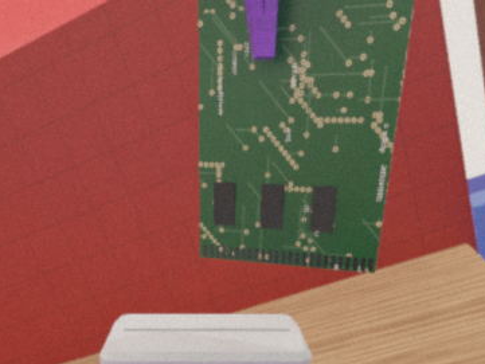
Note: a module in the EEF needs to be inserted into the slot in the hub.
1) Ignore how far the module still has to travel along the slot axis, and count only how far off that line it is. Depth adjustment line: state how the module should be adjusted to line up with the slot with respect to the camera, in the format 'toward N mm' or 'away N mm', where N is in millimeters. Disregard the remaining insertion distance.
away 3.6 mm
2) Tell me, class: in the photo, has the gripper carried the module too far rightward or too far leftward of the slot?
It has carried it too far rightward.
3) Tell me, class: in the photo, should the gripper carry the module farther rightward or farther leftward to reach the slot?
It should carry it farther leftward.
